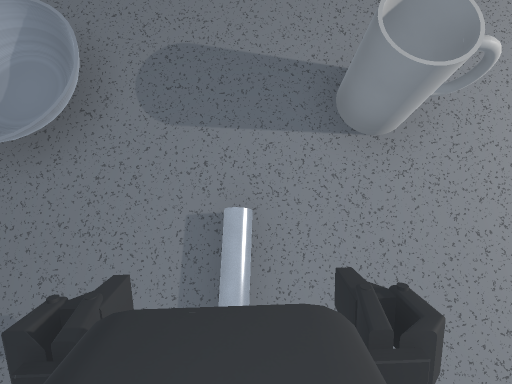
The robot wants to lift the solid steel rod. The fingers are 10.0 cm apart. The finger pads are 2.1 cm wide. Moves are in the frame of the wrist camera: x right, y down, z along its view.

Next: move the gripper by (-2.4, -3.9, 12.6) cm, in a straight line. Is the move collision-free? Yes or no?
No

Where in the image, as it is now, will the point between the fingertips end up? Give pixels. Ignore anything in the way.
(218, 202)

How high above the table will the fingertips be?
-0.3 cm

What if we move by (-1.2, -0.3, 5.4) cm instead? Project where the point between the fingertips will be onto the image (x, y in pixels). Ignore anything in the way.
(223, 259)

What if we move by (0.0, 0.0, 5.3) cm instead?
(239, 263)
